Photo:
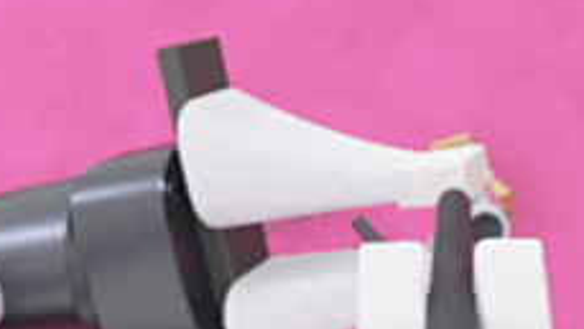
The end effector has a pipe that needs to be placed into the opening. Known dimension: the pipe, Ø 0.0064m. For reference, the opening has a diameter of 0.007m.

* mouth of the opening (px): (485, 229)
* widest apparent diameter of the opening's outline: 37 px
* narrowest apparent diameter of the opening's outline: 36 px
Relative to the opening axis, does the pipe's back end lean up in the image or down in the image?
down
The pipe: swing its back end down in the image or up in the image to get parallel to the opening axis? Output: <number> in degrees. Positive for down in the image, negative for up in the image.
-2
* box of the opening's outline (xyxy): [467, 211, 504, 247]
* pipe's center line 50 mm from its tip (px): (452, 292)
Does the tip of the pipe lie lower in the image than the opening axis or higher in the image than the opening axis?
higher
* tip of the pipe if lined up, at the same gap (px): (486, 231)
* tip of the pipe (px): (454, 204)
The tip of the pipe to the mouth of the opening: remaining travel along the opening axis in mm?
Unclear when looking along the axis: roughly 0 to 9 mm. A look from the side would help.
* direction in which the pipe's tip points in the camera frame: [0.01, -0.34, 0.94]
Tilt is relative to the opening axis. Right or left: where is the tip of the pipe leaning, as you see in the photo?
right
